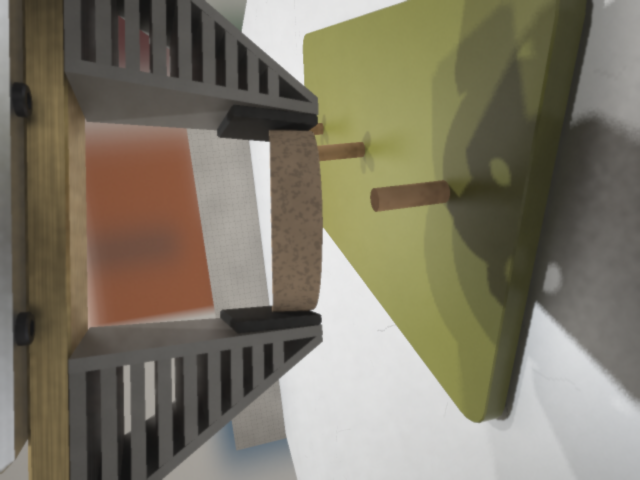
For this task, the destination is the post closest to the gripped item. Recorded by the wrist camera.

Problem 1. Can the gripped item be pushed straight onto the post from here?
No. Tilt the gripped item's tail end 6 deg down in the image and 6 deg closer to the camera, pivoting on its leading end. Move the gripped item 3 mm up in the image and 6 mm farther from the camera. Then guide it straight on.
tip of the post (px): (374, 200)
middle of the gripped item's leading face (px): (311, 221)
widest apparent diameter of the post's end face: 24 px
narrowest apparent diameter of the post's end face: 9 px
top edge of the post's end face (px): (373, 188)
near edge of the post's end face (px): (379, 199)
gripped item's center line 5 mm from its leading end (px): (289, 221)
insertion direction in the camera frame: [0.97, -0.14, 0.22]
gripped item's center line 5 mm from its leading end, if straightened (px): (290, 224)
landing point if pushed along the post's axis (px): (385, 211)
